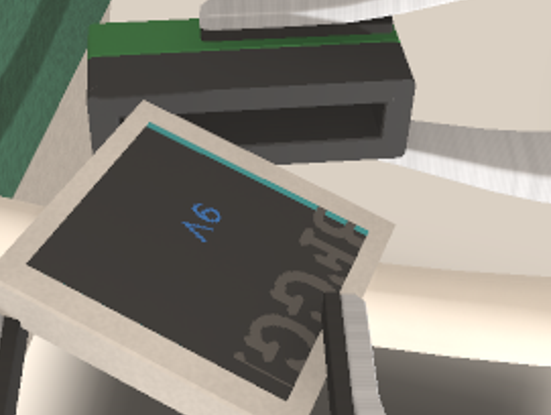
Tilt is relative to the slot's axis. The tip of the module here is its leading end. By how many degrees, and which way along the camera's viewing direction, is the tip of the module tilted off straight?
10° away from the camera

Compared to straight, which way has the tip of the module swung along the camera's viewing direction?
Away from the camera

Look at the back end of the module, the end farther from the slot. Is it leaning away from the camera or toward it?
Toward it

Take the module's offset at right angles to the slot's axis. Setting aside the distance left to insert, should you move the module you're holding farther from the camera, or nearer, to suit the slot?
Farther

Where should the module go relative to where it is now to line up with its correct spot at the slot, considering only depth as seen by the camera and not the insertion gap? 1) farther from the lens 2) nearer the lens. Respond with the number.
1

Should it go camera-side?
No.

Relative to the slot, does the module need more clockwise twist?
No.

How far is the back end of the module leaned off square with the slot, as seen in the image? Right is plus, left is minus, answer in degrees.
-27°

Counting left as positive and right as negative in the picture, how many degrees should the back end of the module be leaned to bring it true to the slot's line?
-27°

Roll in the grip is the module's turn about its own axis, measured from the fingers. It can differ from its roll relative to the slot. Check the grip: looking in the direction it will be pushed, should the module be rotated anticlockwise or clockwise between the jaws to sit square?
It should be rotated anticlockwise between the jaws.
